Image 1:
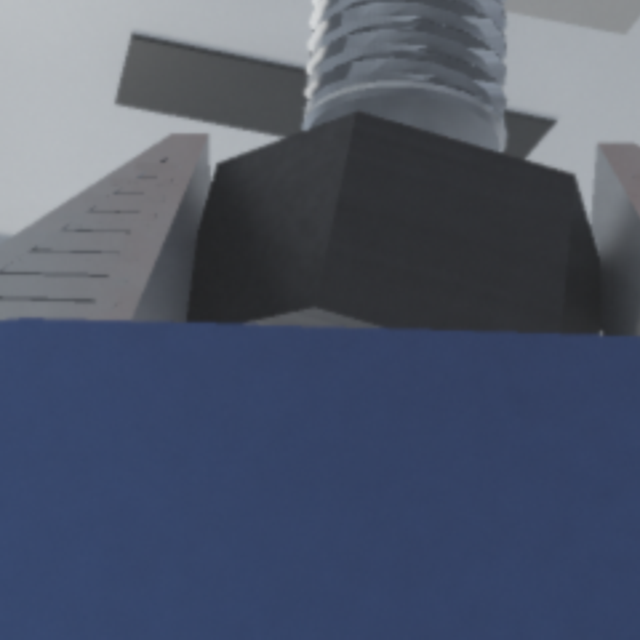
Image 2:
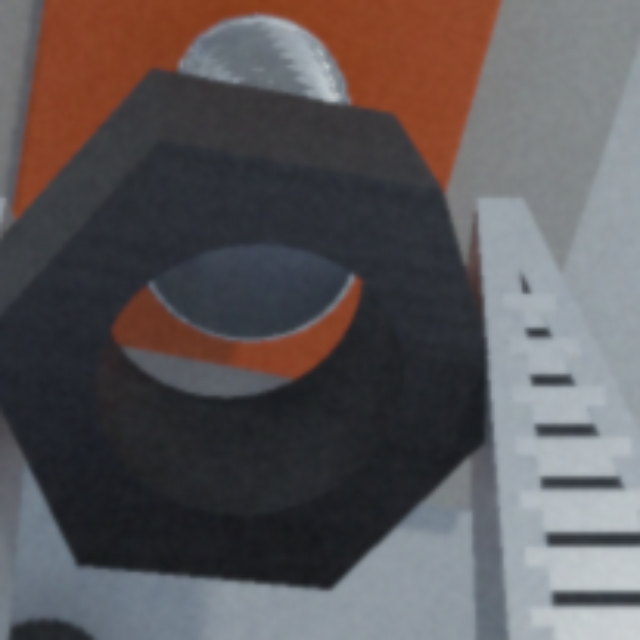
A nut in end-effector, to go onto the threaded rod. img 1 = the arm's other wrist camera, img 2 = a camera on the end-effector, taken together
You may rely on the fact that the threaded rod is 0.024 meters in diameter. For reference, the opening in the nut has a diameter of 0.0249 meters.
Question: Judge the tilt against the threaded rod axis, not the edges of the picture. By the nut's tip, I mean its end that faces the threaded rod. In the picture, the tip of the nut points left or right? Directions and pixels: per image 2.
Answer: left

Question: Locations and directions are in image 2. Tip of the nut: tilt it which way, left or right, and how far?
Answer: 7° to the right
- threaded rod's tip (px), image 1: [402, 144]
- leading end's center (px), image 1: [412, 217]
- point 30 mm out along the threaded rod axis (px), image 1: [390, 409]
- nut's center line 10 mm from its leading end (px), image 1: [397, 302]
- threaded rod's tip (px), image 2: [249, 243]
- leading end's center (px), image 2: [232, 282]
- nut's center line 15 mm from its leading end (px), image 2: [246, 355]
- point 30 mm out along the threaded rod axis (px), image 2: [239, 388]
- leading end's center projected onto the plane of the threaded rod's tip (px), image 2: [235, 245]
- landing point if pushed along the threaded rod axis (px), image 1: [415, 144]
